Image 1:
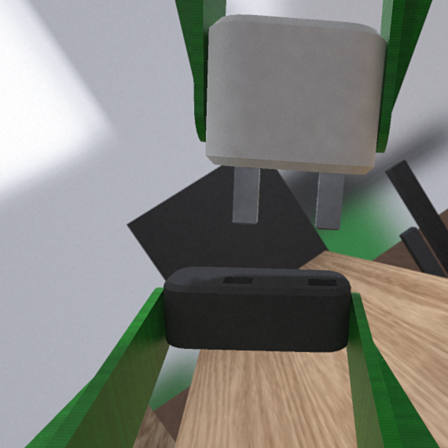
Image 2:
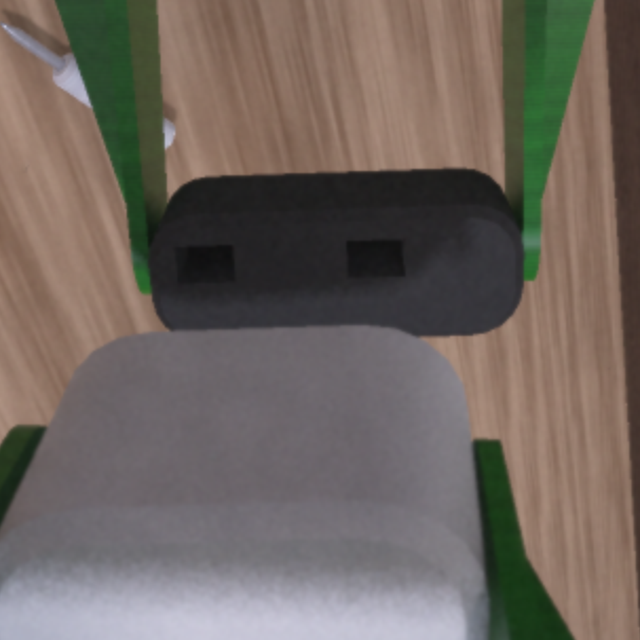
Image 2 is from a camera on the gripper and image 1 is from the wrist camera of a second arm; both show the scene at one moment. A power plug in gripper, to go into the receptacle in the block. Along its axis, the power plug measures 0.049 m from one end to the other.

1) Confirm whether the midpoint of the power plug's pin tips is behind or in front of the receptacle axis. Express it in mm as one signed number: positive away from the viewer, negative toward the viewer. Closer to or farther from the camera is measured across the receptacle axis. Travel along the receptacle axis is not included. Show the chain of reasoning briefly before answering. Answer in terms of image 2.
Image 2: leading end at (280, 351), receptacle at (290, 261)
Image 1: leading end at (286, 226), receptacle at (280, 281)
Let g be the gap along the axis, d the offset away from image 2's camera, and s the offset to the right in image 2
s ≈ -0.1 mm
In image 2 it looks 10.9 mm out along the axis: 0.38 g + 0.92 d = 10.9
In image 1 it looks 14.7 mm out along the axis: 0.94 g + 0.32 d + 0.06 s = 14.7
Solving: g = 13.5 mm, d = 6.3 mm
=> +6.3
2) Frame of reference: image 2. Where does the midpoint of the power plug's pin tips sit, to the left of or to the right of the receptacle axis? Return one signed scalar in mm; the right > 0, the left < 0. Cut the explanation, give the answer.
-0.1
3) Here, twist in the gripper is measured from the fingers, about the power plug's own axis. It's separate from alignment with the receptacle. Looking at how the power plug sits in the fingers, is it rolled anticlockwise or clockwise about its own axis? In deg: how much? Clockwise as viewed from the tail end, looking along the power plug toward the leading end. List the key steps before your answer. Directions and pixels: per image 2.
Across its leading end, its midline runs from (163, 355) to (398, 348)
Square in the fingers, that would run from (163, 347) to (397, 355)
So it's rolled about 4° anticlockwise
=> 4° anticlockwise
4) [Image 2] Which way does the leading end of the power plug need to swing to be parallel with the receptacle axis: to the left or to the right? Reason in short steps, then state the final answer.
Leading end at (280, 351)
30 mm back along its center line: (254, 503)
If it were straight, that would be at (265, 491)
The difference has a component of 9.9 px to the left
At about 10.31 px/mm, that's 9.9 / 10.31 = 1.0 mm
Its tail end leans asin(1.0 / 30) = 2° that way, so its leading end points to the right
=> left
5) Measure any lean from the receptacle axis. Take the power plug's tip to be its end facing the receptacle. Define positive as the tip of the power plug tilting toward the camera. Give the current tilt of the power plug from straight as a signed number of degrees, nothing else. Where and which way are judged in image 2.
3
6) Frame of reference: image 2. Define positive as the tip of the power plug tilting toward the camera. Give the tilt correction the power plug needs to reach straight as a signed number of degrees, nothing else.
-3
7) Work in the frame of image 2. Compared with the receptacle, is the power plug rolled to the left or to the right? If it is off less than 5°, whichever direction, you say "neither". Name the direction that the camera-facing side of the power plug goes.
neither
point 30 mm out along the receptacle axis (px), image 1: (282, 165)
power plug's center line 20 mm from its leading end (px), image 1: (291, 150)
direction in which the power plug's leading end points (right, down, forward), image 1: [-0.07, 0.98, 0.18]
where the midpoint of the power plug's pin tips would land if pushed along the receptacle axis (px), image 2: (285, 305)
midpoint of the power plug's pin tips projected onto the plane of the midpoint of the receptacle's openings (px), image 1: (285, 274)
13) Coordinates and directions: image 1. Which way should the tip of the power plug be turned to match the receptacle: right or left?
Right
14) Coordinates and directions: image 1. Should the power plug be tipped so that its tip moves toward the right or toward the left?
Its tip should move toward the right.
